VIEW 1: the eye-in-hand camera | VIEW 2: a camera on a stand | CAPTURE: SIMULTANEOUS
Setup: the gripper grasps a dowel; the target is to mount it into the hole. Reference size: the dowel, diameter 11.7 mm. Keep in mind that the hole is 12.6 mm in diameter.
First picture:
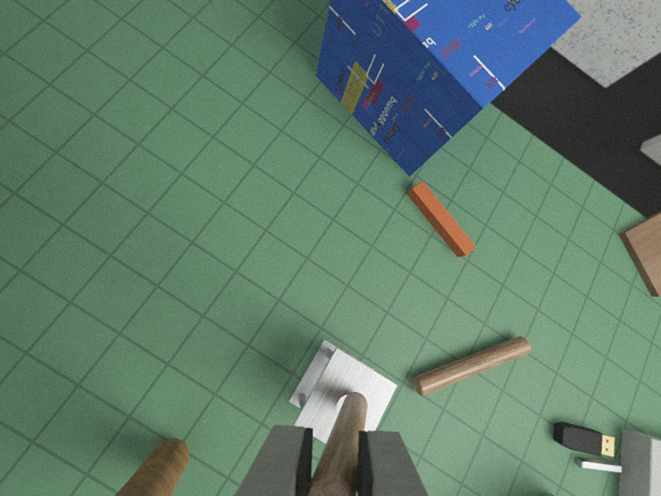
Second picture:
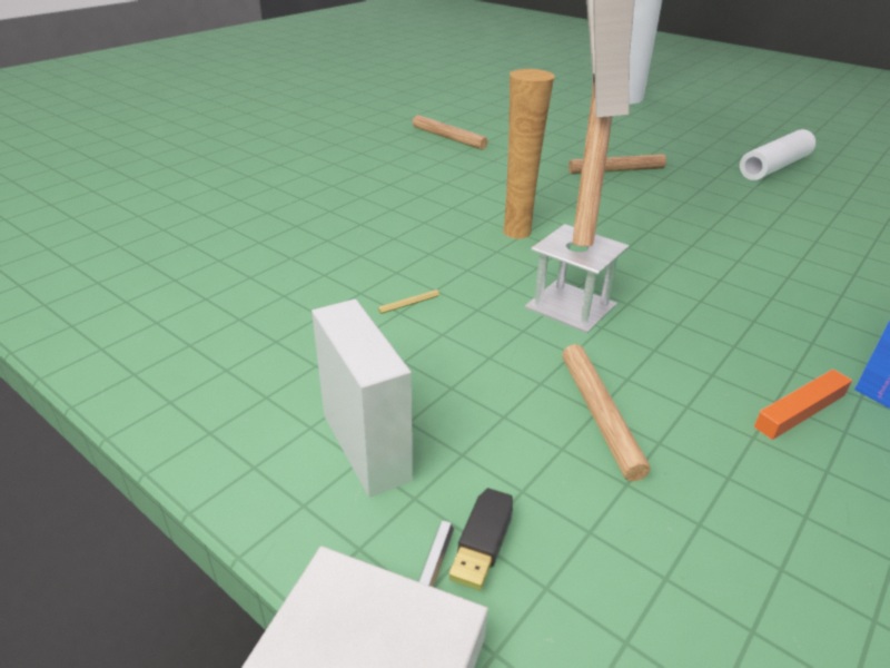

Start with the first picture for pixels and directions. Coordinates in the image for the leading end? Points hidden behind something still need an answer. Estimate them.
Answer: (355, 404)
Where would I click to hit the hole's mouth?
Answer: (349, 408)
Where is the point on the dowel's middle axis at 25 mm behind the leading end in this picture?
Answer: (351, 421)
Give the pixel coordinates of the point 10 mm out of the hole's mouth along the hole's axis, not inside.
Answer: (354, 415)
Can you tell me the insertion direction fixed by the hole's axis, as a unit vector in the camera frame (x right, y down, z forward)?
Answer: [-0.18, 0.17, 0.97]
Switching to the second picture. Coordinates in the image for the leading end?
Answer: (582, 244)
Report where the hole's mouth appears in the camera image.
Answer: (577, 246)
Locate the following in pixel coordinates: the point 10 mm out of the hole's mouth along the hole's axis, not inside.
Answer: (579, 230)
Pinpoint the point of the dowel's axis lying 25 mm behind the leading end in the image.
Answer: (589, 197)
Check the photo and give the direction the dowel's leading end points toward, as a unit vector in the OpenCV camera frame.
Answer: [-0.08, 0.95, 0.30]
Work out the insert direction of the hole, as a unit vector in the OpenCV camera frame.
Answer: [-0.02, 0.81, 0.59]
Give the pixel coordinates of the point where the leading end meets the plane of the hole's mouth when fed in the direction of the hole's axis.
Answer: (581, 249)
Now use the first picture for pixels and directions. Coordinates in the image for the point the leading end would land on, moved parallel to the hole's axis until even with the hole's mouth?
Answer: (354, 402)
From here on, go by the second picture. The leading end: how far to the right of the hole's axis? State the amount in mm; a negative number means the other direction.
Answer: 3
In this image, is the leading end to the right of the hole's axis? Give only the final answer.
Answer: Yes
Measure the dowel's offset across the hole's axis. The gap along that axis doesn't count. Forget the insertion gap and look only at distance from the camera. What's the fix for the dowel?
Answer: Move it away from the camera.
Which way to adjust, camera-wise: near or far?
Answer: Far.
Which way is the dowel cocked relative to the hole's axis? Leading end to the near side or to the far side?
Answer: Near side
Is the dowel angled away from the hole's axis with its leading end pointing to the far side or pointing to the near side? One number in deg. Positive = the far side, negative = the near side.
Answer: -19
